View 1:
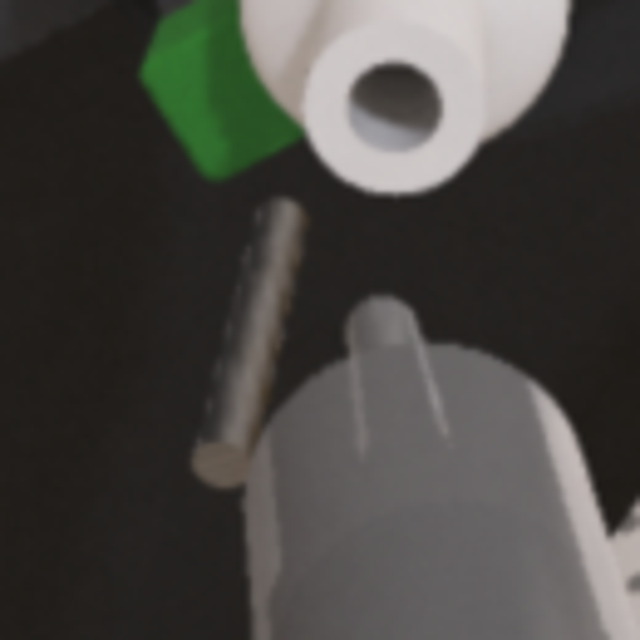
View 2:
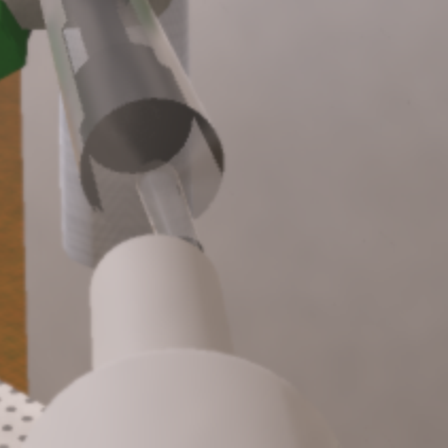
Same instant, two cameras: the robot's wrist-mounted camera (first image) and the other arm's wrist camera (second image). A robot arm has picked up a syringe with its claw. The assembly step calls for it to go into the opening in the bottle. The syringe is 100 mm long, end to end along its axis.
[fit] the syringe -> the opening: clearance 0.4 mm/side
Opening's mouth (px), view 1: (394, 107)
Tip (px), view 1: (381, 329)
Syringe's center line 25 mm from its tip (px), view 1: (433, 591)
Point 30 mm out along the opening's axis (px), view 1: (373, 332)
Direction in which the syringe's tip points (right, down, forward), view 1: [-0.09, -0.29, 0.95]
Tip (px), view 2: (184, 254)
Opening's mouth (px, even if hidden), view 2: (155, 291)
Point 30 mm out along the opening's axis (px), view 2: (132, 103)
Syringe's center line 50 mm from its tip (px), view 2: (110, 54)
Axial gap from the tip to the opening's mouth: 13.5 mm
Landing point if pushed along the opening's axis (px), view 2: (201, 360)
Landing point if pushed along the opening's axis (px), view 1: (390, 229)
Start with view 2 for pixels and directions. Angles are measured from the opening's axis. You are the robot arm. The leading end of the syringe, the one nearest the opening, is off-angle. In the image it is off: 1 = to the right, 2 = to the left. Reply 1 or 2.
1
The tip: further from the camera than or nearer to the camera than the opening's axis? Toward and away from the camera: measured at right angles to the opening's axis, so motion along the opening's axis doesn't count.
Further
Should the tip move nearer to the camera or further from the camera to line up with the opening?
Nearer
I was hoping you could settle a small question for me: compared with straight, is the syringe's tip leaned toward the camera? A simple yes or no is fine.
Yes
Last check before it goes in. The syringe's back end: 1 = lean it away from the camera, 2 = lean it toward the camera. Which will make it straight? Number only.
2
